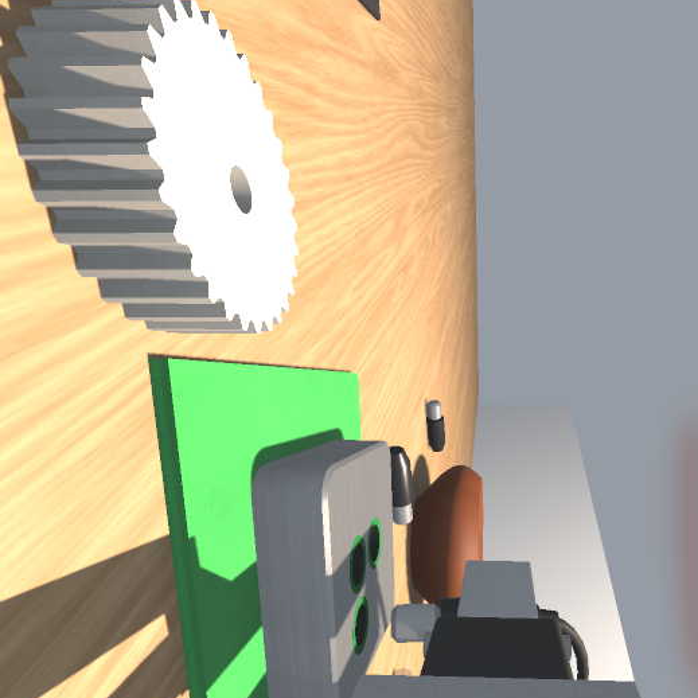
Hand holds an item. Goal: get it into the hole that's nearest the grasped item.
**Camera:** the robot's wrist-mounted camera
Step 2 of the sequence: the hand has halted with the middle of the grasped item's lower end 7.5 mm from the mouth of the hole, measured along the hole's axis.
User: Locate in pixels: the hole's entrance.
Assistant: (361, 624)
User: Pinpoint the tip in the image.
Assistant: (391, 623)
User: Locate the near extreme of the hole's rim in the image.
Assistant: (355, 624)
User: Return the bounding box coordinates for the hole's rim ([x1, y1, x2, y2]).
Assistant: [355, 603, 366, 646]
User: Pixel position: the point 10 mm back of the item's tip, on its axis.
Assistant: (426, 622)
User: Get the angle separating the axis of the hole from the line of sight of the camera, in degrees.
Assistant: 75
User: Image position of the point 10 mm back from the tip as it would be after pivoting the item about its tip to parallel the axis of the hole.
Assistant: (425, 624)
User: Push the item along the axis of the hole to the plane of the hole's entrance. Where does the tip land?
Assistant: (365, 622)
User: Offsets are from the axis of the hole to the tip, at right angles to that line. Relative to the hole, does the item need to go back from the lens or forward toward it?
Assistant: Forward toward the lens, 5.2 mm.
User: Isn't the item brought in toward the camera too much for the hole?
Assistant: No
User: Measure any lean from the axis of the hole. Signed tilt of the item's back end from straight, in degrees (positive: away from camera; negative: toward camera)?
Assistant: +8°
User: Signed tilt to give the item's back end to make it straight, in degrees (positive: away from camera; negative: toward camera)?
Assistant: -8°
